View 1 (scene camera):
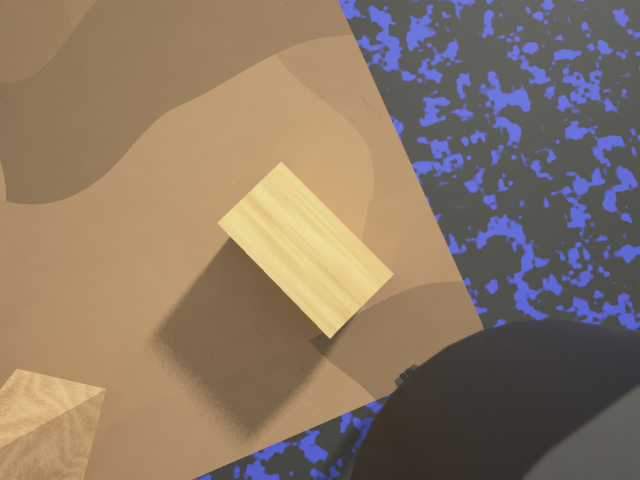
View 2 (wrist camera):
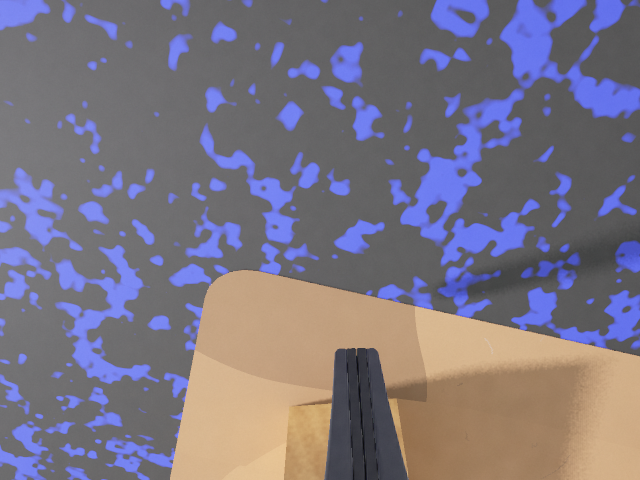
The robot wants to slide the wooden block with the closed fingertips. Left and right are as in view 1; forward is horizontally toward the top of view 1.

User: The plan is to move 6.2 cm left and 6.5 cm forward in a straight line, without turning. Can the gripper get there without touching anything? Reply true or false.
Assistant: false
